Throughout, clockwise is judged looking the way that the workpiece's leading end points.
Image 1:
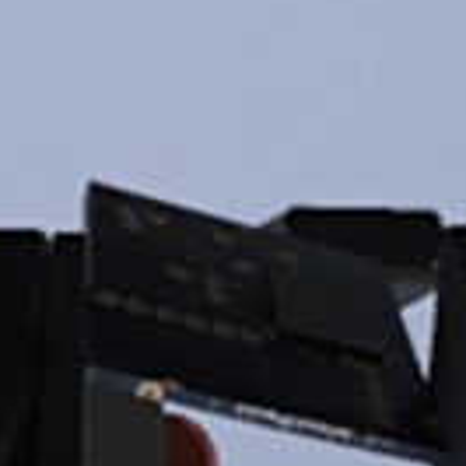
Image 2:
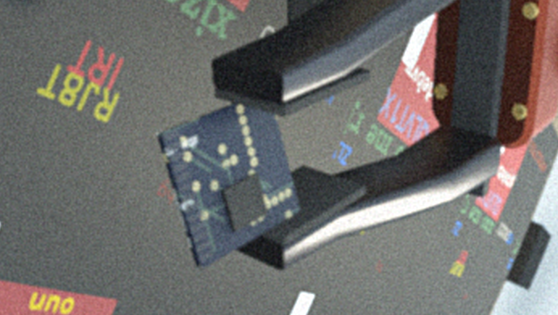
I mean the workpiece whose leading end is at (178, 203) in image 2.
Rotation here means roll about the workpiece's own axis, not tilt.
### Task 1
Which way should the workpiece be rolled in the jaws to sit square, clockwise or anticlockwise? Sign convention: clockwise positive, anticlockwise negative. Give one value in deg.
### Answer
-18
